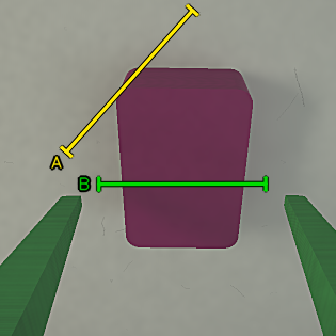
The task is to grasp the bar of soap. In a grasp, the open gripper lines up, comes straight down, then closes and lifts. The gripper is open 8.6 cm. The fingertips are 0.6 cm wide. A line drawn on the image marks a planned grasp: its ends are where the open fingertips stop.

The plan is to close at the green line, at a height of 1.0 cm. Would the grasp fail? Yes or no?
No
